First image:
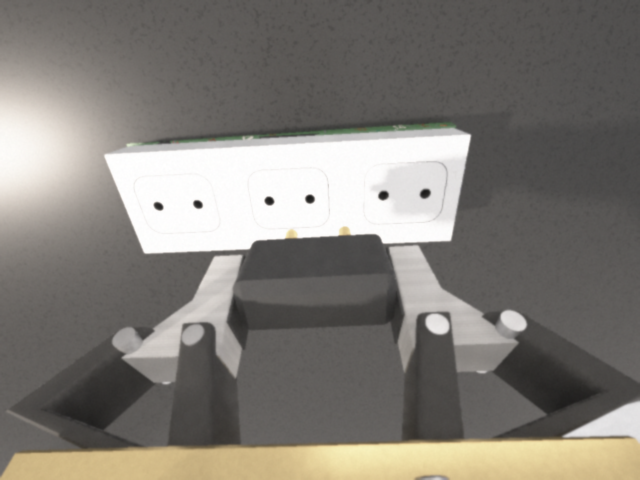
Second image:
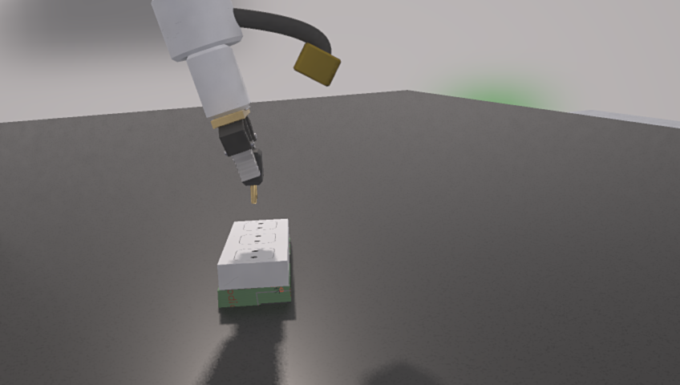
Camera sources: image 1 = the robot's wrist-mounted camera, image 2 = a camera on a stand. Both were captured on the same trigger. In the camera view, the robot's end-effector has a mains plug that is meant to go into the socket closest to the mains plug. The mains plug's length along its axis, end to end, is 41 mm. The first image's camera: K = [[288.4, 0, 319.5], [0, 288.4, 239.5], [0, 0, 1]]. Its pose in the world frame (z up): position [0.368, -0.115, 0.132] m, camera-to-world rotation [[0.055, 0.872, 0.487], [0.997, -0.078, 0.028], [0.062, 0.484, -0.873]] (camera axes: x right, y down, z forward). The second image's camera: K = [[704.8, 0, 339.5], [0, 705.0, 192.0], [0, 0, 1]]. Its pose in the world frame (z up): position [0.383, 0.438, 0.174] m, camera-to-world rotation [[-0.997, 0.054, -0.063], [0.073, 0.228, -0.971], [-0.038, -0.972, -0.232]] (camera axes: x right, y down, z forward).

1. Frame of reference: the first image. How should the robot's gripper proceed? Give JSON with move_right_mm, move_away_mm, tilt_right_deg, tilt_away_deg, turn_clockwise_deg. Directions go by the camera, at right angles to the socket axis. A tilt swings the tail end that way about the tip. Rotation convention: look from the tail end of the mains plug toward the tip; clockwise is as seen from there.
{"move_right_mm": -13.5, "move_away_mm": 3.3, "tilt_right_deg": 0, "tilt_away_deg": 0, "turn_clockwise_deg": 1}
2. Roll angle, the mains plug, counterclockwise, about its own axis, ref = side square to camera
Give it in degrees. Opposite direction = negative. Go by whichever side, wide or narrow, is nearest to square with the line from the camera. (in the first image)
6.1
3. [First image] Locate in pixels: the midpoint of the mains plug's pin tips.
(318, 232)
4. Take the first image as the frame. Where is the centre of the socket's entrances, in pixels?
(289, 200)
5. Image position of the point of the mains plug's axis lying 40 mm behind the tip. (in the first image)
(315, 309)
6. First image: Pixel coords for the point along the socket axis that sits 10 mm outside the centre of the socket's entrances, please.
(287, 208)
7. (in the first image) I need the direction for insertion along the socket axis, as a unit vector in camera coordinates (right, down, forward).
[0.01, -0.49, 0.87]
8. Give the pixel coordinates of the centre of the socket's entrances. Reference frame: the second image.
(257, 238)
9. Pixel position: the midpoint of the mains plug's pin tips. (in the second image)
(254, 201)
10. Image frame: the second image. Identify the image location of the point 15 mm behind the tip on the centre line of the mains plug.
(253, 182)
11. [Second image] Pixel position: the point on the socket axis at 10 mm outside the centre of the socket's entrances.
(256, 226)
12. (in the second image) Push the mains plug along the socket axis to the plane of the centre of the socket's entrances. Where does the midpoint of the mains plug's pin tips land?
(257, 242)
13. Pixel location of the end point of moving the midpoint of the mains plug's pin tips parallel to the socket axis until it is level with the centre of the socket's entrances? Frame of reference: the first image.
(319, 198)
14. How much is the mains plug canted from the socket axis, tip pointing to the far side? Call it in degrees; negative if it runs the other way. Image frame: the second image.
0.0
